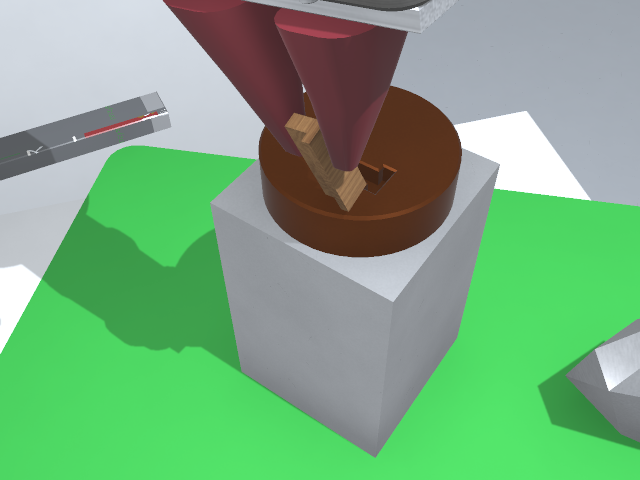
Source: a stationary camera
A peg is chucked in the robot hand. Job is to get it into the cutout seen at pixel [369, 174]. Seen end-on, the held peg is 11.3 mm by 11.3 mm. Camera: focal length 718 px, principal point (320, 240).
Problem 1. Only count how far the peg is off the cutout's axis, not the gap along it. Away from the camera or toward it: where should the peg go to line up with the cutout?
Away from it

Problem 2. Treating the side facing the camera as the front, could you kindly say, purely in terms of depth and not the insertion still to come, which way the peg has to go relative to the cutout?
Toward the back

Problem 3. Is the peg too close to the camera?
Yes.

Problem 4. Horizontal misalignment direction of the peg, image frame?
left

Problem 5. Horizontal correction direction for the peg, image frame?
right

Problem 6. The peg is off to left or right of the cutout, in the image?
Left

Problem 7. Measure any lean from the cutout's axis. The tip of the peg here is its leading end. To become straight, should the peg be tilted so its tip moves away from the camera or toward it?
It should be tilted so its tip moves toward the camera.

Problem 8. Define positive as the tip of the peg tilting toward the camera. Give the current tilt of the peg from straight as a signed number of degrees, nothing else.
-9

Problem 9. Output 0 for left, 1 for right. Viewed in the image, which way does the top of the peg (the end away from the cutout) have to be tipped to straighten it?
1
